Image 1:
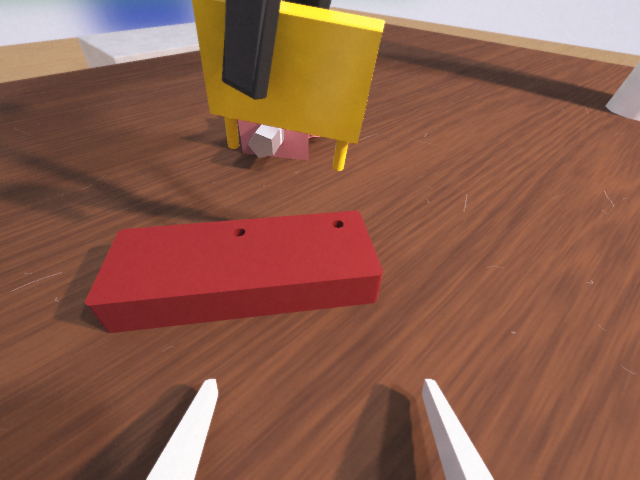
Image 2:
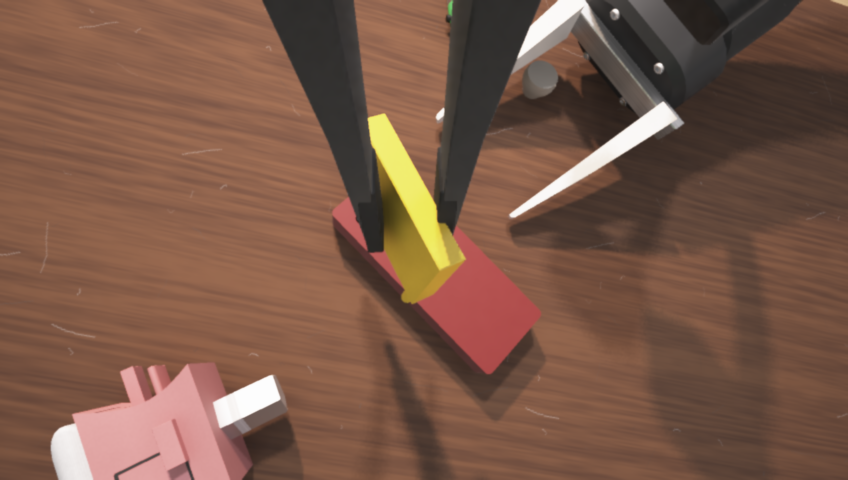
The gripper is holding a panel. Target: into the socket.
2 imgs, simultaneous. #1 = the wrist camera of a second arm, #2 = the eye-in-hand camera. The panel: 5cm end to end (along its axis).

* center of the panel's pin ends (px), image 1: (285, 157)
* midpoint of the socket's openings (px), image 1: (289, 228)
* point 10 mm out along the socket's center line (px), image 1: (288, 209)
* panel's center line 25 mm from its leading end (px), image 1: (287, 95)
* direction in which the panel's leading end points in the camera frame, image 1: [-0.10, 0.64, 0.76]
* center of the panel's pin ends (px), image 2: (382, 250)
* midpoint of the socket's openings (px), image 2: (392, 250)
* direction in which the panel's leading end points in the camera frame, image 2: [-0.25, 0.40, 0.88]
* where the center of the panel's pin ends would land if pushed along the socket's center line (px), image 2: (376, 264)
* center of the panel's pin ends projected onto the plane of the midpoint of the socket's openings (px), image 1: (288, 214)
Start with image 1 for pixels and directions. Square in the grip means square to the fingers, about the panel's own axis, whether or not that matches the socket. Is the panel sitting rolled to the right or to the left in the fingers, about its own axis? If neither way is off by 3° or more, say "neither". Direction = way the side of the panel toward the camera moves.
right
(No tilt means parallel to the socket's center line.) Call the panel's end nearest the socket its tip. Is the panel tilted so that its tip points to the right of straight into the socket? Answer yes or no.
no
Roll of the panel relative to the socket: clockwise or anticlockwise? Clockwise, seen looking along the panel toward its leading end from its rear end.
clockwise
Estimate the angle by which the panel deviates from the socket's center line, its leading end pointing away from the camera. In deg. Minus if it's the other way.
9
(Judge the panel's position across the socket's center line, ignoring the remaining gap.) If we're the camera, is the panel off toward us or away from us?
away from us
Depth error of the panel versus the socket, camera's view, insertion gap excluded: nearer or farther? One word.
farther
